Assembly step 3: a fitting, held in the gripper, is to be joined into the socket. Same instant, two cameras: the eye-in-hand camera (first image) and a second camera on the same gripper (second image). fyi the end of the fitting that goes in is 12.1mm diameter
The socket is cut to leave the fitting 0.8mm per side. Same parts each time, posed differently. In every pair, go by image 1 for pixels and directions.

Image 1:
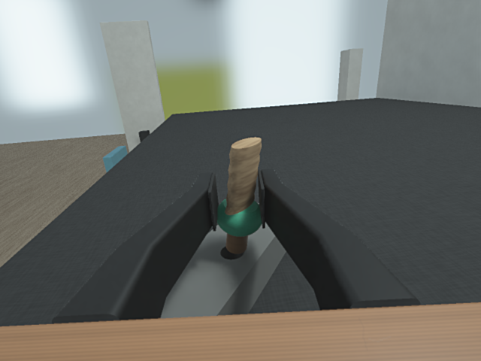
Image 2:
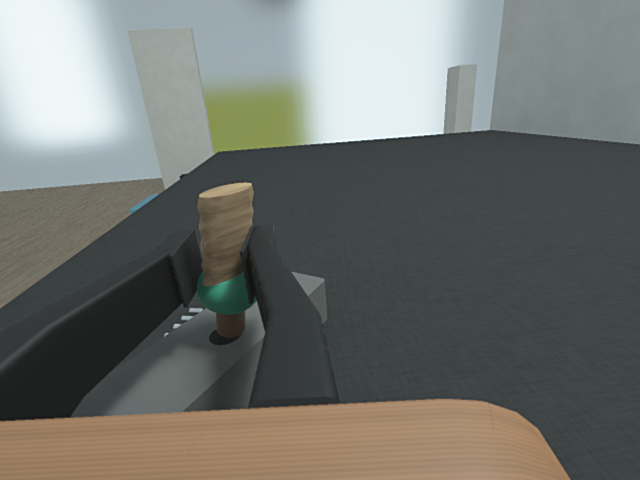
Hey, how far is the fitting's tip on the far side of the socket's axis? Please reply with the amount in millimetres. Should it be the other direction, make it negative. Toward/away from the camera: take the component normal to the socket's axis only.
1.7
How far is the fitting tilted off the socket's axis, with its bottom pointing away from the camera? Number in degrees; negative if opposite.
5
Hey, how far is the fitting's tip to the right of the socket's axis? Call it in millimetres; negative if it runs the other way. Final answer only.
2.5
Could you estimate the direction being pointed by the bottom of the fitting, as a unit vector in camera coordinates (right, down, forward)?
[-0.09, 0.90, 0.43]

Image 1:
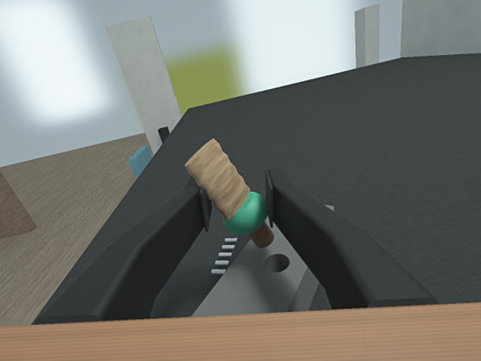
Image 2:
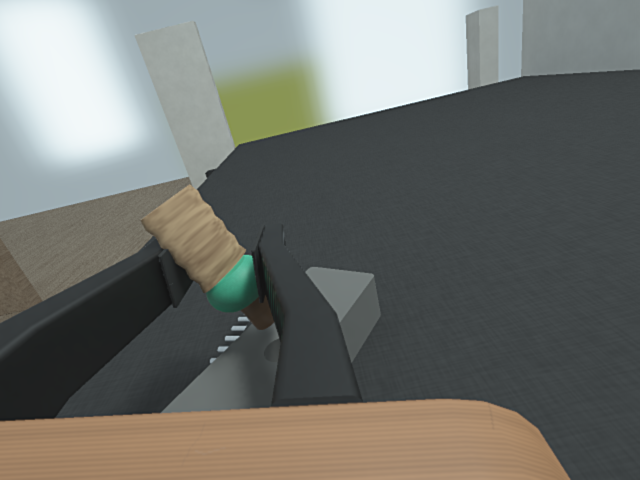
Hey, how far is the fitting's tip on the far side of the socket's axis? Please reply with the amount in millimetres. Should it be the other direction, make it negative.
9.8
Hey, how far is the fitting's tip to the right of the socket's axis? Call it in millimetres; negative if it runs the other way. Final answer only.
-3.7
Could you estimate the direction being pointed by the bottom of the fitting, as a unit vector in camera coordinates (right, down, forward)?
[0.54, 0.77, 0.36]
